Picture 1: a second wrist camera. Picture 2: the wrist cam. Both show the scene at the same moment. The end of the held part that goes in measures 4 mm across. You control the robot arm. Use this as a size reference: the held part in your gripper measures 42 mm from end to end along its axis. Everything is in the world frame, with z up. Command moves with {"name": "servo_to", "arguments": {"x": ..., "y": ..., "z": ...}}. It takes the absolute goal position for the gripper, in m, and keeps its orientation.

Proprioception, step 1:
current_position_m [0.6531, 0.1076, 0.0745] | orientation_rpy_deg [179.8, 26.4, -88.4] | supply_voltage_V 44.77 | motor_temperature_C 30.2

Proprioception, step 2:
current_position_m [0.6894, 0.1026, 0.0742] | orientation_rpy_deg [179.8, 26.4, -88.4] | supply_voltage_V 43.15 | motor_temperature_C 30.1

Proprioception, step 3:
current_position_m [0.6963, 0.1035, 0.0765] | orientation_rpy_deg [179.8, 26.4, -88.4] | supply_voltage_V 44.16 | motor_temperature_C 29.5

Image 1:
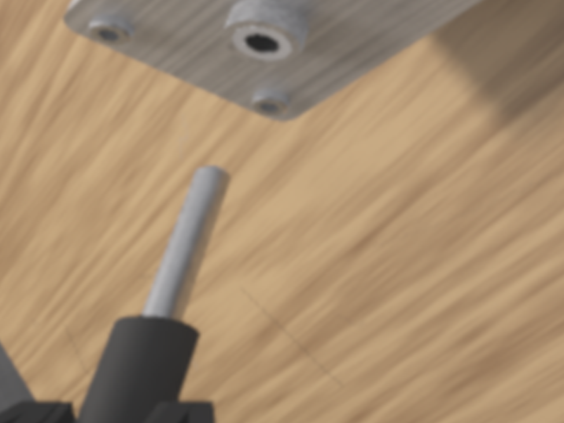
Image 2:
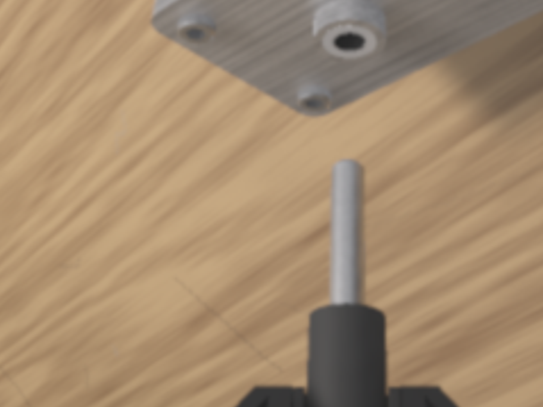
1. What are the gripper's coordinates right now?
[0.6963, 0.1035, 0.0765]
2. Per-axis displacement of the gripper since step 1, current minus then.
[0.0432, -0.0041, 0.0020]
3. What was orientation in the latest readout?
[179.8, 26.4, -88.4]
